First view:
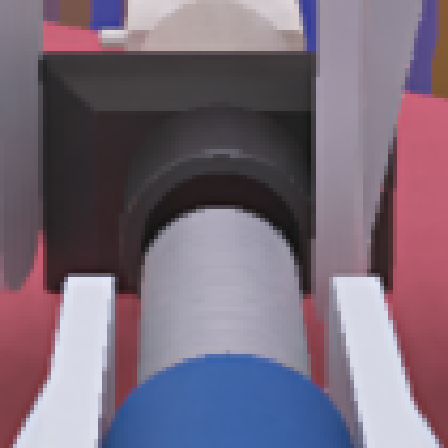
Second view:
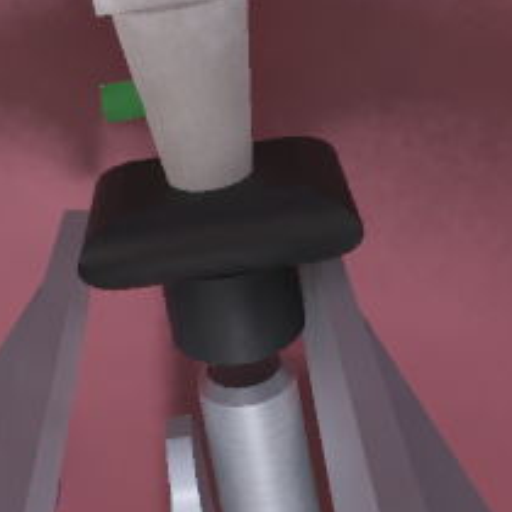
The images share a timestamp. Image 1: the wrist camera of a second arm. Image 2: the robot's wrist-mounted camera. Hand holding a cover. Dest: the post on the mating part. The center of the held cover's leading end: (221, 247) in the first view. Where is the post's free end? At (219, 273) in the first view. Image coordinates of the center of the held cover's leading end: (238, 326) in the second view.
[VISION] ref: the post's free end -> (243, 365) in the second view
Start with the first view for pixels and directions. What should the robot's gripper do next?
It's lined up and straight, so push it straight on.
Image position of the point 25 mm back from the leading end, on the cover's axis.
(218, 163)
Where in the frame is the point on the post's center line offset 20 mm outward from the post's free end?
(216, 200)
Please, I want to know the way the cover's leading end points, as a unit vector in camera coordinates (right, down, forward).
[0.00, 0.22, -0.97]
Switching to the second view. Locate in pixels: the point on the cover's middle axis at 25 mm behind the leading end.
(213, 189)
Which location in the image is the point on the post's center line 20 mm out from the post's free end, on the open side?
(223, 257)
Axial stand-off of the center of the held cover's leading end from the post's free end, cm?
0.72 cm
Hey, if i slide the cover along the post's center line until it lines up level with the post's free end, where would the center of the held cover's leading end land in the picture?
(245, 364)
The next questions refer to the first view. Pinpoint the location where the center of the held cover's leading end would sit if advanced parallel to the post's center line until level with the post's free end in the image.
(222, 274)
